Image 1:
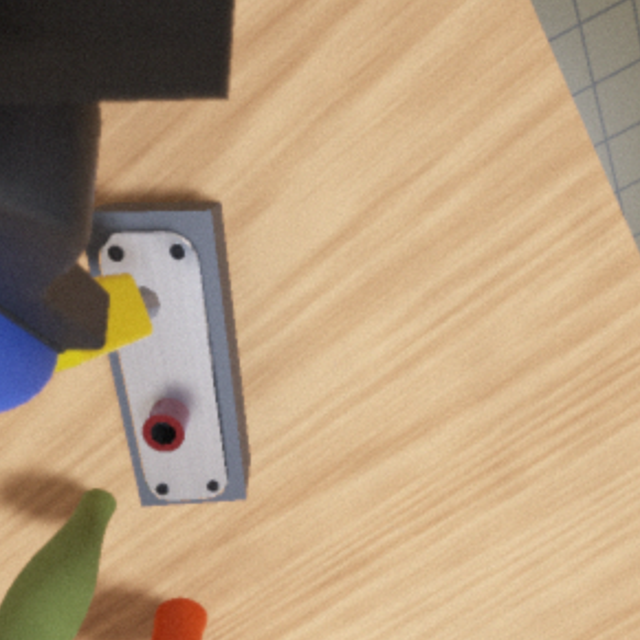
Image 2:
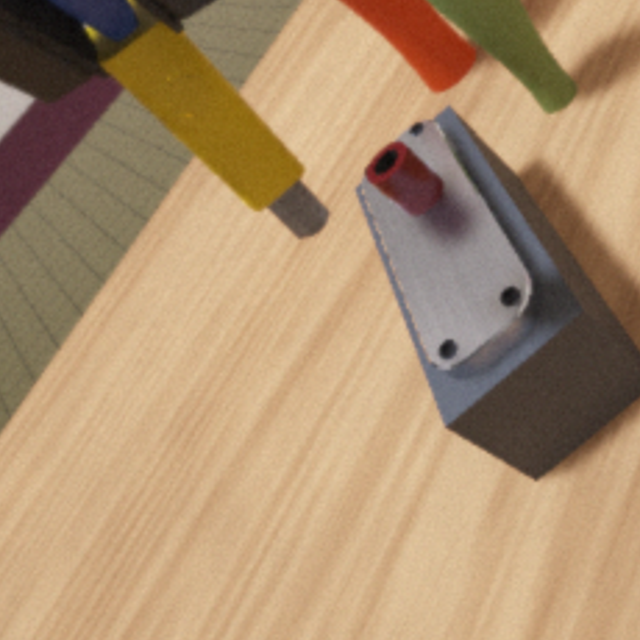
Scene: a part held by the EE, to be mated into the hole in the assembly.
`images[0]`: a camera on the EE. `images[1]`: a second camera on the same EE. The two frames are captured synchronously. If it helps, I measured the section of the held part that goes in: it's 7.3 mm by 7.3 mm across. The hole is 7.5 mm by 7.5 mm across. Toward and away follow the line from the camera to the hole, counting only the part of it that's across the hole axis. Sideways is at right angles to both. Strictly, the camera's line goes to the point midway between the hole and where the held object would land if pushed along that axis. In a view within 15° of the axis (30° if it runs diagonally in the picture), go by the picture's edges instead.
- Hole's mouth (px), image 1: (163, 433)
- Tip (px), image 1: (145, 302)
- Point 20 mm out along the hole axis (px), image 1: (151, 462)
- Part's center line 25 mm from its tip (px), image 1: (96, 316)
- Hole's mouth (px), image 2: (386, 162)
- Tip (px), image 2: (311, 222)
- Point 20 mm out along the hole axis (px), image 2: (326, 109)
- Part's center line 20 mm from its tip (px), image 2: (240, 149)
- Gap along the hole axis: 26.2 mm
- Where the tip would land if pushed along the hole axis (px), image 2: (407, 292)
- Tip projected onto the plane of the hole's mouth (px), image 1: (163, 281)
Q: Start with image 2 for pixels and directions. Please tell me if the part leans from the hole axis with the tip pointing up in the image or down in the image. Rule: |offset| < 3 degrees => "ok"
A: Down
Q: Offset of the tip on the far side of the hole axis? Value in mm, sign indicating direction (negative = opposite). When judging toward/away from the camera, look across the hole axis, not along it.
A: -41.3
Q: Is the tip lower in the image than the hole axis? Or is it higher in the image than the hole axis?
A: Lower
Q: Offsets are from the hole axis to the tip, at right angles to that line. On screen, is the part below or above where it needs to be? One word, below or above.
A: below
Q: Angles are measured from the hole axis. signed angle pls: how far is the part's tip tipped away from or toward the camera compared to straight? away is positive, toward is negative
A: +9°
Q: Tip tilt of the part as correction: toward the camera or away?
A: As correction, the tip should be tilted 9° toward the camera.
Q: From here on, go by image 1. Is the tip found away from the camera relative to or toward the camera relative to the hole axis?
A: Toward
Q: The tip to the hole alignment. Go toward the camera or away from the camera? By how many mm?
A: 41.0 mm away
